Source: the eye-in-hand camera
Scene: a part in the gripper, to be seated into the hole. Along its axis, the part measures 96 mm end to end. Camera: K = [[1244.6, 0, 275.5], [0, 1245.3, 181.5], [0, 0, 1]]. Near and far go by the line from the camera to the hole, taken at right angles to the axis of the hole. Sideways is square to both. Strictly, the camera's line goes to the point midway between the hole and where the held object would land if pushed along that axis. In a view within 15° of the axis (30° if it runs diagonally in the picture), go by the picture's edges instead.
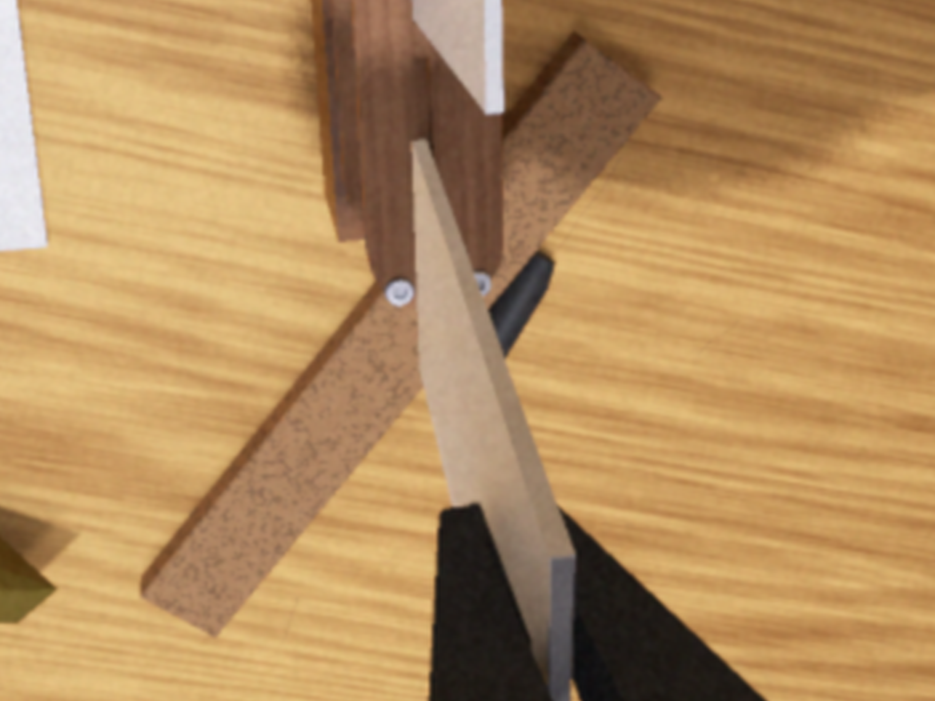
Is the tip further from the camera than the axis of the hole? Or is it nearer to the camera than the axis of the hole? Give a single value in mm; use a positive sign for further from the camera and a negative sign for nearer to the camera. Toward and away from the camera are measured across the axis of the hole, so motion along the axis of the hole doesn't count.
+1.8
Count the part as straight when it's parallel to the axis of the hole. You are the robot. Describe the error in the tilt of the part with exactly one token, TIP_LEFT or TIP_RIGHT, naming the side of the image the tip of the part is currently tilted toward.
TIP_RIGHT
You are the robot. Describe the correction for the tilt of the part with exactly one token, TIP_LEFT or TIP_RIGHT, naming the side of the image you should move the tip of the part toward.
TIP_LEFT
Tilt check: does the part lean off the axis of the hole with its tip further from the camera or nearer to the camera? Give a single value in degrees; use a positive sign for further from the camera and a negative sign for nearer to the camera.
-3
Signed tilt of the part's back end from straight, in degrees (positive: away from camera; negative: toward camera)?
+3°
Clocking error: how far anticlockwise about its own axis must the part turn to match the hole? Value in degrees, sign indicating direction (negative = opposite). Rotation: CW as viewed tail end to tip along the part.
0
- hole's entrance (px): [426, 168]
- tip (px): [422, 258]
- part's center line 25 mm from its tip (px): [445, 337]
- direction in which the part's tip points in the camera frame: [-0.02, -0.40, 0.91]
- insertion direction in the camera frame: [-0.06, -0.34, 0.94]
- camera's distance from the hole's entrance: 23.2 cm
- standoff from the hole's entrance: 30.1 mm
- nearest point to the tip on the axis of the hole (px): [459, 229]
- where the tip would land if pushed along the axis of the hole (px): [394, 193]
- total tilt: 5°
